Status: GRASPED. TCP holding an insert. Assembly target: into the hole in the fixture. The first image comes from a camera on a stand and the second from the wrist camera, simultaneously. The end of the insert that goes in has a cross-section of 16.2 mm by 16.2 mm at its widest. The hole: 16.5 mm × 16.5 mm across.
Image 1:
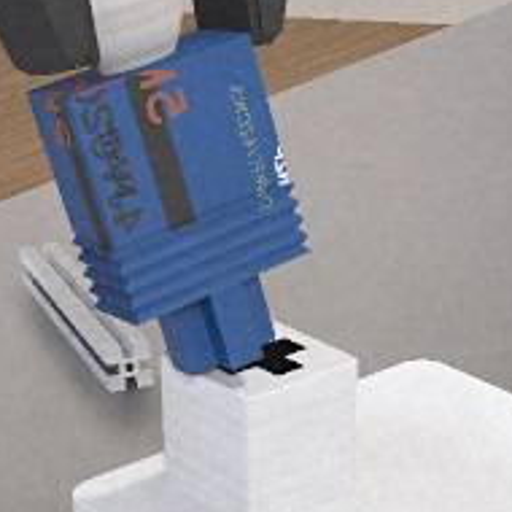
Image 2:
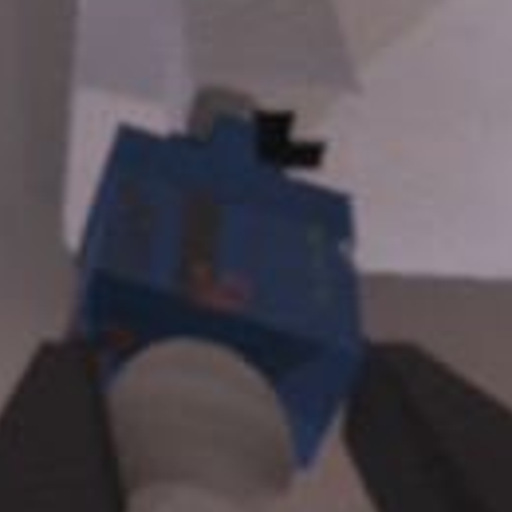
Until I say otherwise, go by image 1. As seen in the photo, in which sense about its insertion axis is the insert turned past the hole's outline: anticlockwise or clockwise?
clockwise
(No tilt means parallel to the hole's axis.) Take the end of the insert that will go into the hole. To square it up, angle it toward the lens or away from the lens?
Away from the lens
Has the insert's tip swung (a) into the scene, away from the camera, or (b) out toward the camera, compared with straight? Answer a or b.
b
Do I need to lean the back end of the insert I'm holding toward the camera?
Yes.
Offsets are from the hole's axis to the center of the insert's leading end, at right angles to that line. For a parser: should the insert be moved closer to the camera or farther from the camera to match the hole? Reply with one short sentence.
It should be moved farther from the camera.
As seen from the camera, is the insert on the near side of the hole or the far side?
near
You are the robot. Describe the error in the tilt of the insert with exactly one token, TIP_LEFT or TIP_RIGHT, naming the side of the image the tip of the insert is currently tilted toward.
TIP_RIGHT
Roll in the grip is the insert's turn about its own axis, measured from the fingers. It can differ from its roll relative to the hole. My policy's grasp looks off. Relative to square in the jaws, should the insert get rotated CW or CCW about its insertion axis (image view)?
CCW
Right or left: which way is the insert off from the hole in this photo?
It's off to the left.
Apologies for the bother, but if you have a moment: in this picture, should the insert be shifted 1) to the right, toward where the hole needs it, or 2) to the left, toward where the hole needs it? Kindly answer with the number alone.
1
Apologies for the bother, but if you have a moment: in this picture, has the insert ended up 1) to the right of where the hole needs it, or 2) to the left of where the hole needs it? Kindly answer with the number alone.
2
